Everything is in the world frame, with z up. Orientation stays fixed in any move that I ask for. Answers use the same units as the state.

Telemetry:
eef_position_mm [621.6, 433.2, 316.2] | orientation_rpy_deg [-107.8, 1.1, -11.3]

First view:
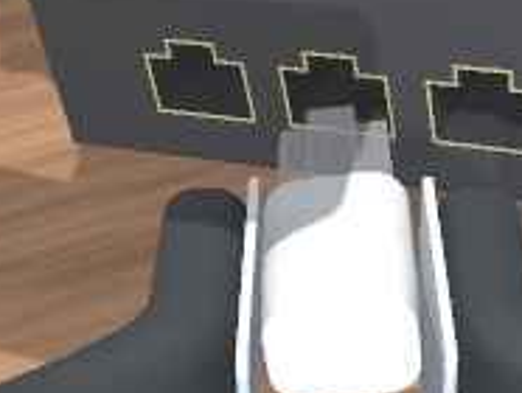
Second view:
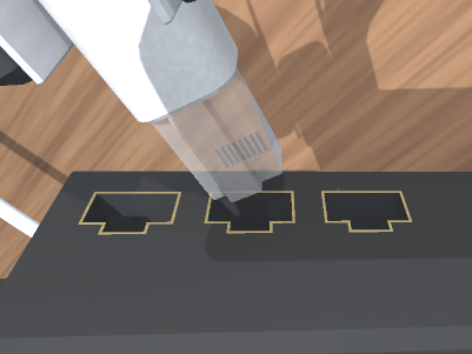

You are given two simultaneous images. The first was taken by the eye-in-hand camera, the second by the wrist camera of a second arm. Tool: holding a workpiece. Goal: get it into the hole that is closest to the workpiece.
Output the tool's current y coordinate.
433.2 mm

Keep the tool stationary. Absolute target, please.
[621.6, 433.2, 316.2]

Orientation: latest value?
[-107.8, 1.1, -11.3]
